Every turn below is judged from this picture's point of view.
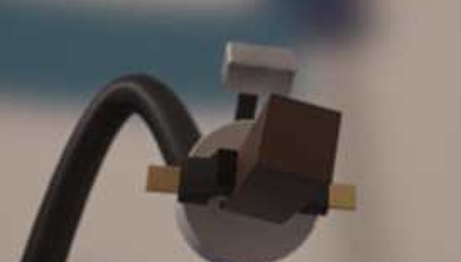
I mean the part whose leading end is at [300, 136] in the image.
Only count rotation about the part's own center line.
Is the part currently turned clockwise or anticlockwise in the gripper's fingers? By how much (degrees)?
9.5 degrees clockwise
